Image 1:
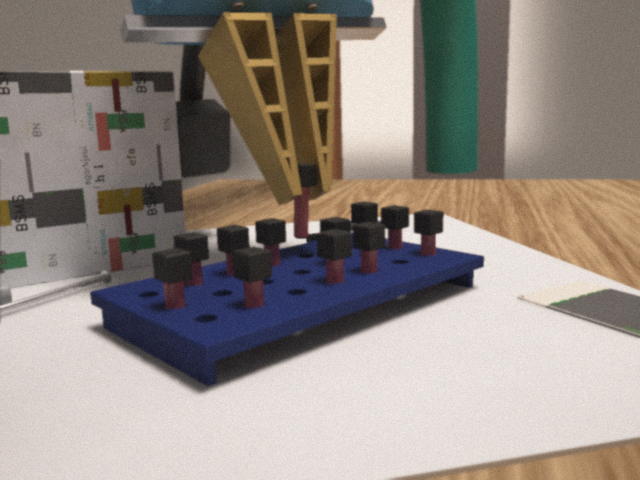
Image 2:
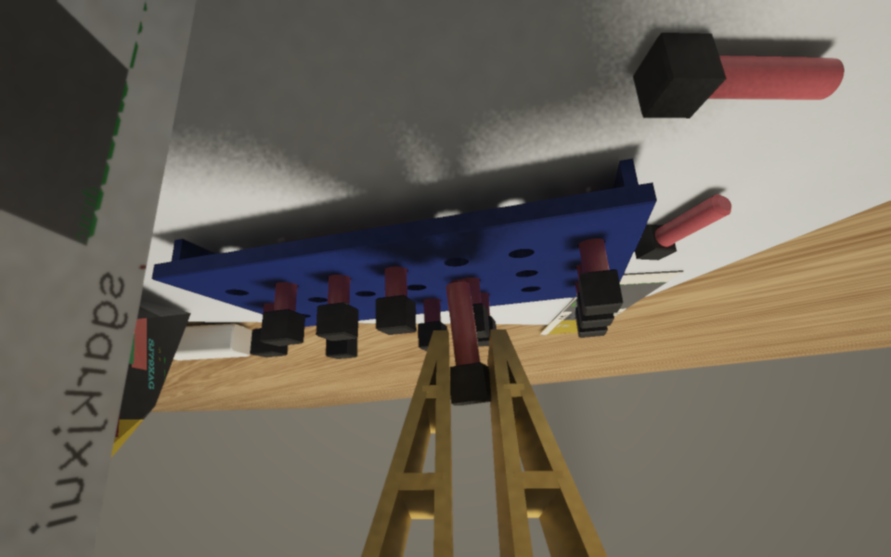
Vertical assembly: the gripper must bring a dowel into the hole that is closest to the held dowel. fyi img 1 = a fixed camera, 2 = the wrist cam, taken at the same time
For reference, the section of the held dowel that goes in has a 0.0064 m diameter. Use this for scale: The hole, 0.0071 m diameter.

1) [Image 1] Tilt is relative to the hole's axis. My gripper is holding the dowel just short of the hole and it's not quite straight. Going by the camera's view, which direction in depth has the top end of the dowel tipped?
Away from the camera
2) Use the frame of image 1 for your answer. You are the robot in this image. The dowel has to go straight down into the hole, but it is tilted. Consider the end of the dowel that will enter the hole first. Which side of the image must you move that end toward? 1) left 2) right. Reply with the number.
2
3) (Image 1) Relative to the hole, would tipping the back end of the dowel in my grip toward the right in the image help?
No
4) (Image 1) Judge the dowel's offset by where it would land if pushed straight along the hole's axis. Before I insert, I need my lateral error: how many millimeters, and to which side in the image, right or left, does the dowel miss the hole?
1.9 mm, left
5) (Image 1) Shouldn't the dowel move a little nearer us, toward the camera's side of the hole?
Yes
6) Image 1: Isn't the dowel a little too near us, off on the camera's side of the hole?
No
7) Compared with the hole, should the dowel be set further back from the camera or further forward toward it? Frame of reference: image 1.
Further forward
